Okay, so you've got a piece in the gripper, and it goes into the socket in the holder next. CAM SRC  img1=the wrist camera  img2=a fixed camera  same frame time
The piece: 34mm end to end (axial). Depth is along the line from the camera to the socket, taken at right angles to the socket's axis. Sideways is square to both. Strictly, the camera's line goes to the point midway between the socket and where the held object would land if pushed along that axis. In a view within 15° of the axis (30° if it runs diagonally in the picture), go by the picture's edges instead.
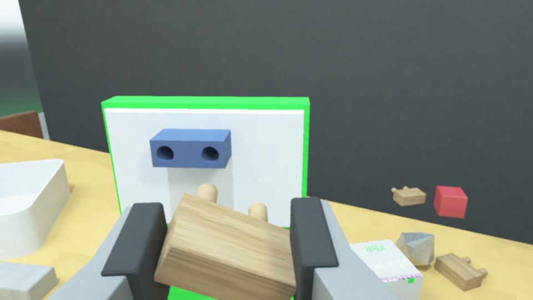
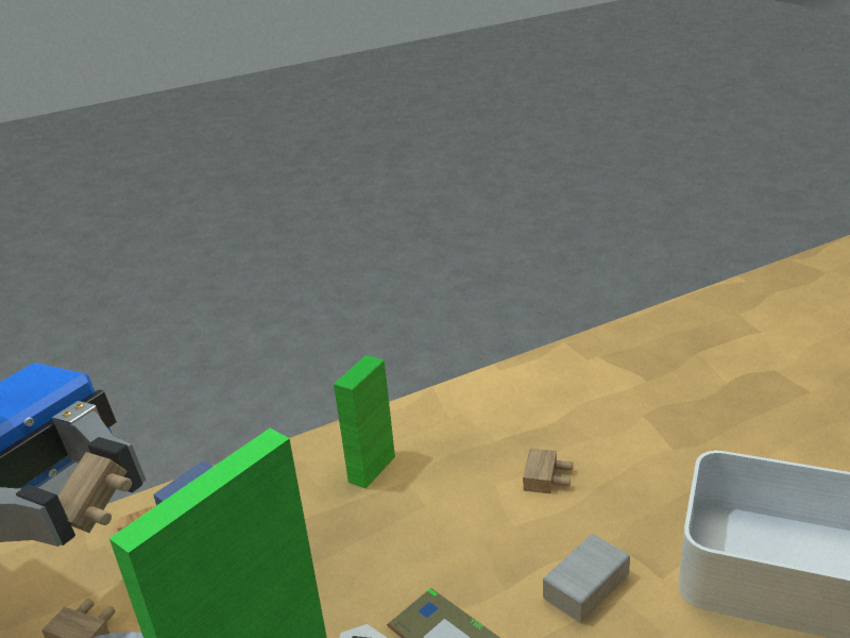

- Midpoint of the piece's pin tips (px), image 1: [233, 199]
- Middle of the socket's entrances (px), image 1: [187, 154]
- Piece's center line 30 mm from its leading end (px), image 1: [228, 272]
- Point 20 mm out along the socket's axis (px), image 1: [170, 175]
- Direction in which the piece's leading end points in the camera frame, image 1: [-0.04, -0.48, 0.87]
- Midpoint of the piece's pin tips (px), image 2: [116, 501]
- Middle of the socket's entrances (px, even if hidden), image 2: [181, 486]
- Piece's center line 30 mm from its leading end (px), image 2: [79, 489]
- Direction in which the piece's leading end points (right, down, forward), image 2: [0.81, 0.09, -0.57]
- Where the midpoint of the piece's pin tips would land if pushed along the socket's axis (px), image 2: [146, 522]
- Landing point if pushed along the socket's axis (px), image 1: [242, 170]
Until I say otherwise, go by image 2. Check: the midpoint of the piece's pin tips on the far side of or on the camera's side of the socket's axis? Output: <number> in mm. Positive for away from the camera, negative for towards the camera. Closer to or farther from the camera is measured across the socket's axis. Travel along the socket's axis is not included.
-5
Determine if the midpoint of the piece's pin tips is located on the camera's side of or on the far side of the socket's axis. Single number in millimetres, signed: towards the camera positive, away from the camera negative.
5
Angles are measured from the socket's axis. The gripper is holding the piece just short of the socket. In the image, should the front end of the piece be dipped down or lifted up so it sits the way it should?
down
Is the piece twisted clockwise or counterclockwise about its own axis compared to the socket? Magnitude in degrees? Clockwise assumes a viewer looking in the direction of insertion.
Clockwise, 28 degrees
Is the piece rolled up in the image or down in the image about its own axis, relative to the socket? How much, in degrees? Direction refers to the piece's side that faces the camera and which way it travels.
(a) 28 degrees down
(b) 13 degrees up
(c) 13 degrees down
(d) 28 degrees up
a
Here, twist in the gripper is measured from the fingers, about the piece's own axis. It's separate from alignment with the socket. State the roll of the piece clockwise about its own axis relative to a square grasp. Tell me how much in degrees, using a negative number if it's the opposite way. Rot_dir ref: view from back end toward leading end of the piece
28
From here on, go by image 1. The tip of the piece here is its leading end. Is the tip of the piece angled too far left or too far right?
Too far left
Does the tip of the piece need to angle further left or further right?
Further right
